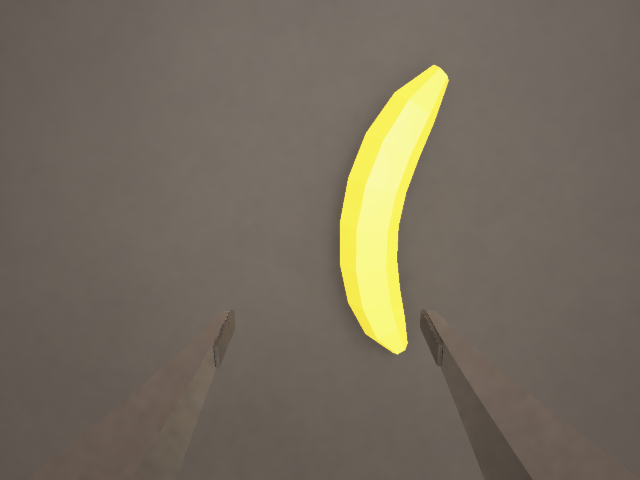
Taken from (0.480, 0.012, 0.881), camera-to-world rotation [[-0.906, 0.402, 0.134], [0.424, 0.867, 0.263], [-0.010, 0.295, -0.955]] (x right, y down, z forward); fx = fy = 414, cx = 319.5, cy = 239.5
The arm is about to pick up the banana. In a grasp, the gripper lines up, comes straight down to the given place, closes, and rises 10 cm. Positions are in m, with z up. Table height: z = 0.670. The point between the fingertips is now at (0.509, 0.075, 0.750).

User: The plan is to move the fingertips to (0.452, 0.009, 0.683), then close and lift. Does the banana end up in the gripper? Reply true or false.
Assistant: false
